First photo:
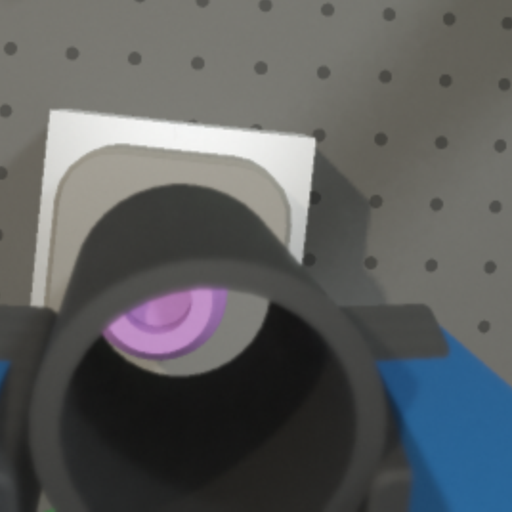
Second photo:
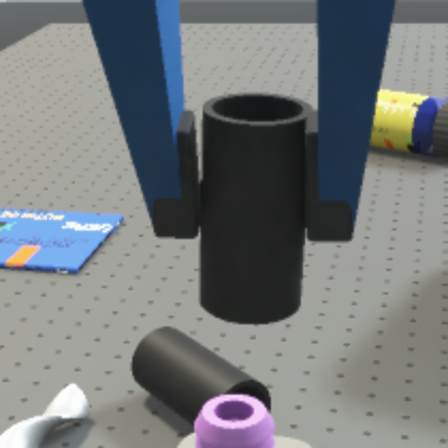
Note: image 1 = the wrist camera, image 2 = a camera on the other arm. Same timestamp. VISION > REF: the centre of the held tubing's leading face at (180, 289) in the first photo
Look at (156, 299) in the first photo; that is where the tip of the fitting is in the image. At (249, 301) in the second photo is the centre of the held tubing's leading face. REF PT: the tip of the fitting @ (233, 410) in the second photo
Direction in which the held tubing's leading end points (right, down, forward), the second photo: [0.00, 0.92, 0.40]
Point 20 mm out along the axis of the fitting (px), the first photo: (149, 336)
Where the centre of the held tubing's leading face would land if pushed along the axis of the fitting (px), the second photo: (251, 397)
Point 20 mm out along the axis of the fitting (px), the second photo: (231, 329)
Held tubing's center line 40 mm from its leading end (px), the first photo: (206, 417)
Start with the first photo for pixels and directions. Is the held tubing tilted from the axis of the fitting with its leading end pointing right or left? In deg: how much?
Left, 3°
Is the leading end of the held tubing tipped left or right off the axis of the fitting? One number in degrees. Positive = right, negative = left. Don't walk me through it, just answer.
-3
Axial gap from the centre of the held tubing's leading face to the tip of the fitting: 23.9 mm
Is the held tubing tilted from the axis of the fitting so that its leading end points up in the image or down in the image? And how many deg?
Up, 1°
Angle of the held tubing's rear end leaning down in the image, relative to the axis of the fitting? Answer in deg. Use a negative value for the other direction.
1
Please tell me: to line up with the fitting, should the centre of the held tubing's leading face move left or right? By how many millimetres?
Left, 3.3 mm
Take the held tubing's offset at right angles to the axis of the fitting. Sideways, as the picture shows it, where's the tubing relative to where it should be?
Too far right
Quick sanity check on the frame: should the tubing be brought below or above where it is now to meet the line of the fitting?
Below
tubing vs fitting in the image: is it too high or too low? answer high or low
high
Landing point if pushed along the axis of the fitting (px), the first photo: (182, 254)
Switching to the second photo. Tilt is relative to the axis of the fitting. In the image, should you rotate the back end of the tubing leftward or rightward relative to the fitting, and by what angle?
Leftward, 3°
